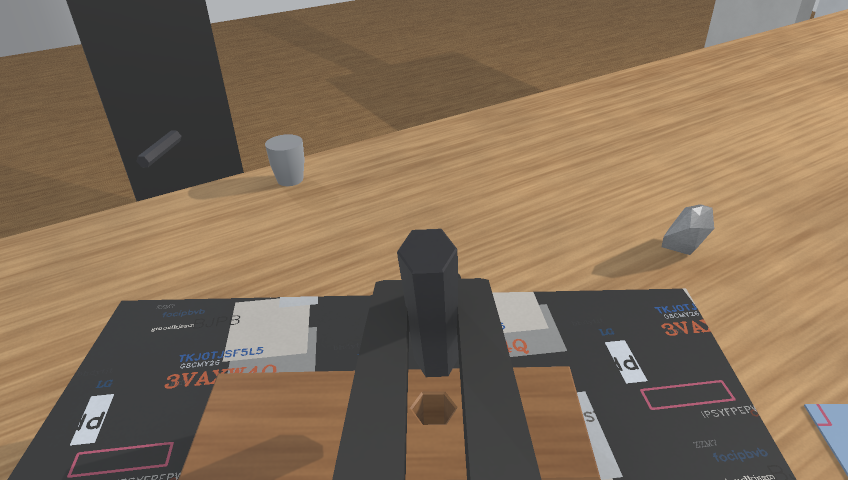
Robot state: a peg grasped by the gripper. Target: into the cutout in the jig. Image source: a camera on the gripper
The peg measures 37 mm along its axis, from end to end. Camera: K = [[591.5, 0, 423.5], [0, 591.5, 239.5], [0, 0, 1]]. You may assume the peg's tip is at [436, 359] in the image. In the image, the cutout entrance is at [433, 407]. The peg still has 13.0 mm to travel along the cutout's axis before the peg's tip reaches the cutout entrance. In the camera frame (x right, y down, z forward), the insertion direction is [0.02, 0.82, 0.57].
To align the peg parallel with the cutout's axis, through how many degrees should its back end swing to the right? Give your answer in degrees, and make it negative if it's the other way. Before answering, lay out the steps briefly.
Bottom at [436, 359]
30 mm back along its center line: [429, 275]
If it were straight, that would be at [434, 223]
The difference has a component of 5.8 px to the left
At about 6.65 px/mm, that's 5.8 / 6.65 = 0.9 mm
Its back end leans asin(0.9 / 30) = 2° that way, so its bottom points to the right
Final answer: 2

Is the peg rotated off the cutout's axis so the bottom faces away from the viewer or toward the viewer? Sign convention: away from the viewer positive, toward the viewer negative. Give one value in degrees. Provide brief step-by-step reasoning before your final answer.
If it were straight, the peg would be seen about 44° from end-on
It's seen about 23° from end-on
Its back end leans 44 - 23 = 21° toward the viewer, so its bottom points away from the viewer
Final answer: 21

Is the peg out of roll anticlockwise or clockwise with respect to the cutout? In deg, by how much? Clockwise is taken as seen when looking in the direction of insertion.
0°

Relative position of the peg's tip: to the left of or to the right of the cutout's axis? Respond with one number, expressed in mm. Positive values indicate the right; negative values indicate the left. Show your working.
Bottom at [436, 359], cutout at [433, 407]
Gap along the axis ≈ 13.0 mm
Pushed straight in, it lands at [437, 405]
Its miss has a component of 3.7 px to the right
Scale that way ≈ 5.05 px/mm
Offset = 3.7 / 5.05 = 0.7 mm
Final answer: 0.7
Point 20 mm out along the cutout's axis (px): [432, 333]
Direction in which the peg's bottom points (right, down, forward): [0.05, 0.57, 0.82]
